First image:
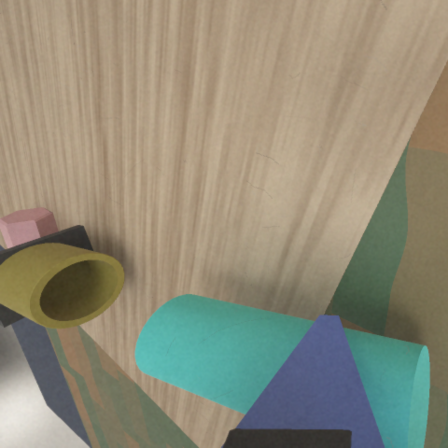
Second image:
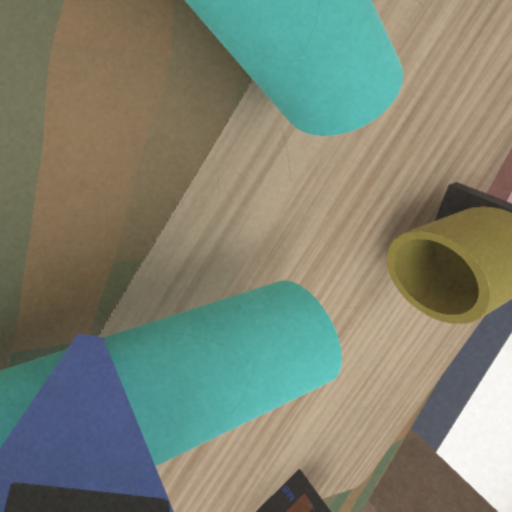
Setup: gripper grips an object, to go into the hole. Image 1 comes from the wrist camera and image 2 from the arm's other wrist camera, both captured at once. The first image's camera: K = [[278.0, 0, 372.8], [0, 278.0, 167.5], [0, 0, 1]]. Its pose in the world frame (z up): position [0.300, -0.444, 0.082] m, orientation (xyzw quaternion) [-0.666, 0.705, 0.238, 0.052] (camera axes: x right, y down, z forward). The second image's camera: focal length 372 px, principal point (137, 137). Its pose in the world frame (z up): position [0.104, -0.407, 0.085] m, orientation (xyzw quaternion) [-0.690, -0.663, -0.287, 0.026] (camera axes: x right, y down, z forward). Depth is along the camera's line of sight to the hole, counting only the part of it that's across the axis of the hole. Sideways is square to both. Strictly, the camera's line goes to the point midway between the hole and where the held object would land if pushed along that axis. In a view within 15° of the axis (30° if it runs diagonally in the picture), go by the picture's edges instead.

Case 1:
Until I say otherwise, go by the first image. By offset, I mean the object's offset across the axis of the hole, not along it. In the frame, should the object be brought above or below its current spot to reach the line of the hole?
Above

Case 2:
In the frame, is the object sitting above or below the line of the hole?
Below

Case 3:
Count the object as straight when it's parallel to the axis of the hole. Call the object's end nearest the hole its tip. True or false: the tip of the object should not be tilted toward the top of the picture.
False

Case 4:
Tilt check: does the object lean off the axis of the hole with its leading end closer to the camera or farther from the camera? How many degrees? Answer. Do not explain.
Closer, 1.3°

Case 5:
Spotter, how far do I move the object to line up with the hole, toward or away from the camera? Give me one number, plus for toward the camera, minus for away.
+4.8 mm

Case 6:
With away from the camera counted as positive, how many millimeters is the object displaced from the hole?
4.8 mm

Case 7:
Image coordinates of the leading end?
(176, 332)

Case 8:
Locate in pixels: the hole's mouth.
(82, 289)

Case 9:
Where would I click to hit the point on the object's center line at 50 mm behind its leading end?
(263, 358)

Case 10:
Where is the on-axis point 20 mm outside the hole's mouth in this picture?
(100, 296)

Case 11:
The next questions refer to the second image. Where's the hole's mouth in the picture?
(432, 276)

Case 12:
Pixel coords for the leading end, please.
(300, 329)

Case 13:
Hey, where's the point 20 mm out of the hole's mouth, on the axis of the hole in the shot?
(405, 289)

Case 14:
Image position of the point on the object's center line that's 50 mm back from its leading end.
(169, 380)

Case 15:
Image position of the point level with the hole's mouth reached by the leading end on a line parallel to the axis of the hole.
(437, 265)

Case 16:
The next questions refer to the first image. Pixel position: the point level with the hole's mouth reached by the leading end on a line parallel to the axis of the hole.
(85, 297)

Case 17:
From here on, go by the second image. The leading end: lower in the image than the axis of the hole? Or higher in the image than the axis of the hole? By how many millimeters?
Higher, 2.7 mm

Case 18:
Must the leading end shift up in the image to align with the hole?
No
